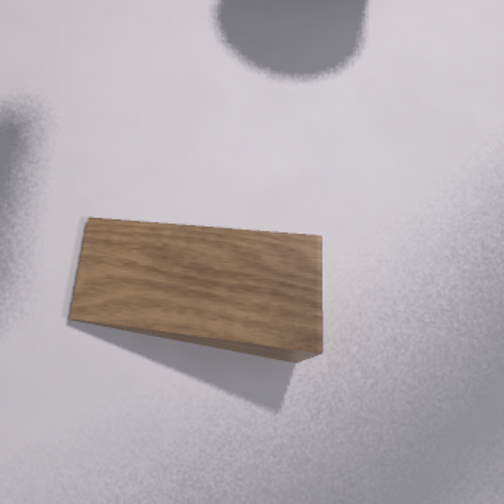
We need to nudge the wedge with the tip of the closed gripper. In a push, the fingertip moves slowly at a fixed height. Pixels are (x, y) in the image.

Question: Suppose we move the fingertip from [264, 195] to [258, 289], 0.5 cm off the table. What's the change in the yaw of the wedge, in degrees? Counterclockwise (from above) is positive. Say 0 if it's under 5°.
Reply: -30

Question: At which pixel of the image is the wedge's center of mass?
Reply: [219, 287]

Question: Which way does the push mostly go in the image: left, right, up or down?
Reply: down
